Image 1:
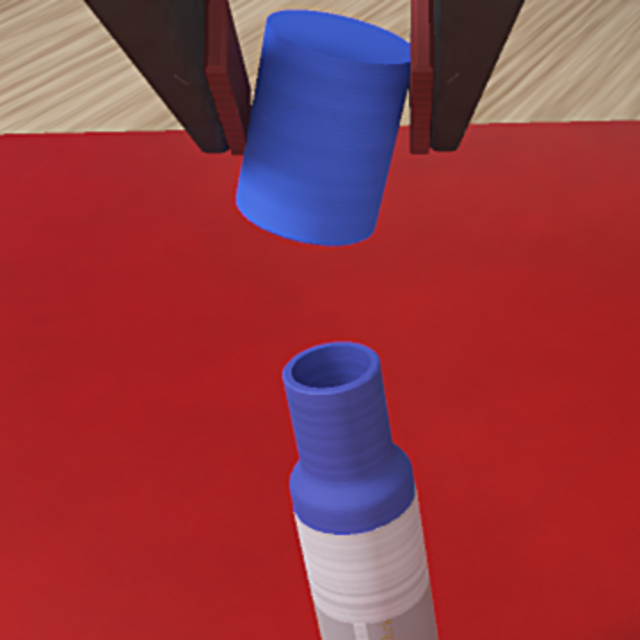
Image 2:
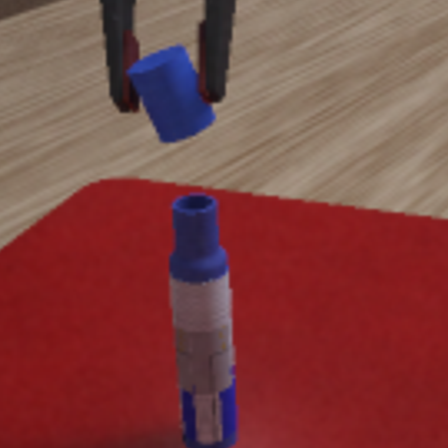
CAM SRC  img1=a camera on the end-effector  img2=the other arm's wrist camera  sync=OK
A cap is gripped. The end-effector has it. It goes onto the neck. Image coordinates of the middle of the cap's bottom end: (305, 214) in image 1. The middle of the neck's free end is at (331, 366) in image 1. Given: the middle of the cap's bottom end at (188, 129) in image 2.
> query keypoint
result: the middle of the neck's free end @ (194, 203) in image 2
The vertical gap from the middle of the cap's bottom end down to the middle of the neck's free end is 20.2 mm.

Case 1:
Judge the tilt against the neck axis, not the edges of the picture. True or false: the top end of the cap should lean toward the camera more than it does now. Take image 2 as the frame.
True
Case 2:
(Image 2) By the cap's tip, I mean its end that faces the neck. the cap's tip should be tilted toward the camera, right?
no
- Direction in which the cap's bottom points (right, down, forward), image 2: [0.37, 0.85, 0.37]
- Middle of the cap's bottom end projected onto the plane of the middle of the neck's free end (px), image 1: (334, 370)
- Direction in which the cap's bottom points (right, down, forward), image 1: [-0.23, 0.82, 0.53]
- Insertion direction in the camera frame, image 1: [0.12, 0.82, 0.56]
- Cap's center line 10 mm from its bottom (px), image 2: (172, 94)
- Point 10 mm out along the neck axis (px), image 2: (191, 167)
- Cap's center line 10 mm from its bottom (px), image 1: (323, 128)
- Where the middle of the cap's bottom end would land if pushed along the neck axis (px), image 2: (193, 201)
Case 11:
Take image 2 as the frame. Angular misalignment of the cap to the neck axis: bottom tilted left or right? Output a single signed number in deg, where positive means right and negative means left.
20
